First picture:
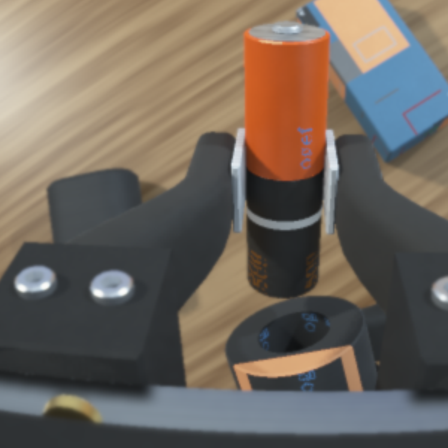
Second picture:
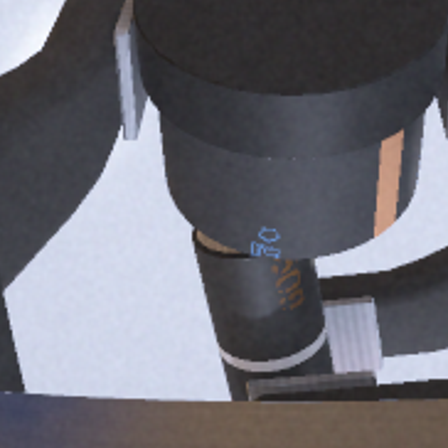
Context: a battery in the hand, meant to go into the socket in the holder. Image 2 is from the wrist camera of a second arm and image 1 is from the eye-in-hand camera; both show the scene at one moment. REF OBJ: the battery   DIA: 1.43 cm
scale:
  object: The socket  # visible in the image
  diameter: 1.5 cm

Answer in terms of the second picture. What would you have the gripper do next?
Tilt the battery's rear end 8° left and 16° away from the camera, pivoting on its leading end. Move the battery 0.0052 m right. Then slide it straight in.
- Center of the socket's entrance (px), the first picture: (293, 331)
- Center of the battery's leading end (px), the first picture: (282, 278)
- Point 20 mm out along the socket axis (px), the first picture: (268, 242)
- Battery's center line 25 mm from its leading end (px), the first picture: (284, 166)
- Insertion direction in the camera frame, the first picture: [0.24, 0.94, 0.26]
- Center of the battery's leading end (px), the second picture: (248, 223)
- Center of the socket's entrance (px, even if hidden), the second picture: (291, 167)
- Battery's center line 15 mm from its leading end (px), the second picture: (268, 320)
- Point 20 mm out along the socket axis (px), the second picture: (291, 279)
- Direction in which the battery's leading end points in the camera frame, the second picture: [-0.15, -0.93, -0.34]
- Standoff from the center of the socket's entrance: 0.0096 m
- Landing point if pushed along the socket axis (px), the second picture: (246, 165)
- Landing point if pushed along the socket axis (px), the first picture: (294, 318)
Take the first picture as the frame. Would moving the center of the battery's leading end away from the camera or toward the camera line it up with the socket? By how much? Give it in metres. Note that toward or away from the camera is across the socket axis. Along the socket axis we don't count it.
0.0052 m toward
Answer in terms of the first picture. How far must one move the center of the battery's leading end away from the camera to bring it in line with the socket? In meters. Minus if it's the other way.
-0.0052
